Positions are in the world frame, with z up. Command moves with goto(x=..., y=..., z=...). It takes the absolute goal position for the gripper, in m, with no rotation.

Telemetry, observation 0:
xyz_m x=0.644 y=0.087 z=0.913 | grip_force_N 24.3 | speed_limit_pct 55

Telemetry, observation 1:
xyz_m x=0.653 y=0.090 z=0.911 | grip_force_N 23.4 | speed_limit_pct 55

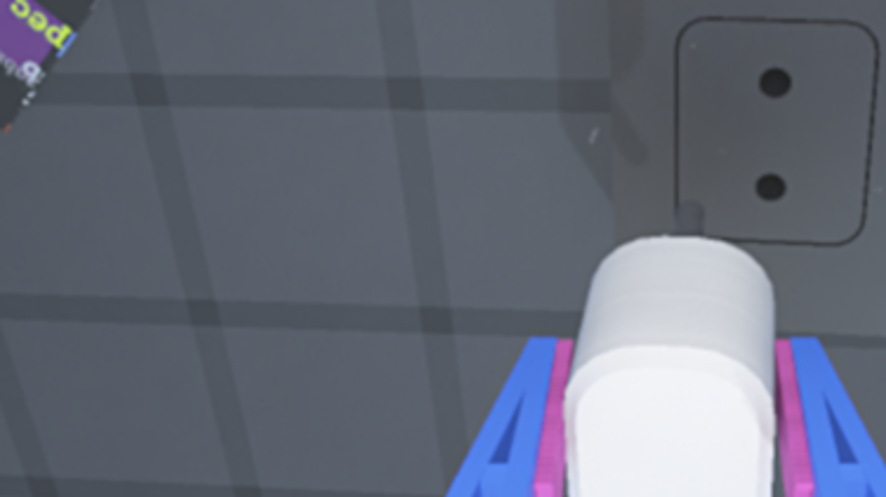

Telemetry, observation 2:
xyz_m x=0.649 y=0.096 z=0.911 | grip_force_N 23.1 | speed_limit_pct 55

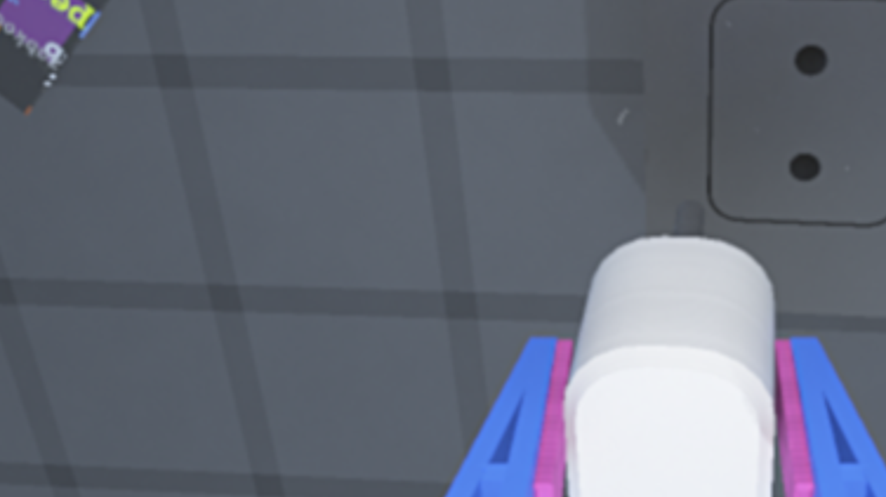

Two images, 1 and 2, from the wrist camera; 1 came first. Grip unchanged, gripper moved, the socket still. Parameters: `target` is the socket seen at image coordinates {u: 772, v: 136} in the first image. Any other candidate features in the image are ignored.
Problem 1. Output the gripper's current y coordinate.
0.096 m

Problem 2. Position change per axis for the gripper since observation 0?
x=0.005 y=0.009 z=-0.002

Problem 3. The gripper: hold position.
goto(x=0.649, y=0.096, z=0.911)
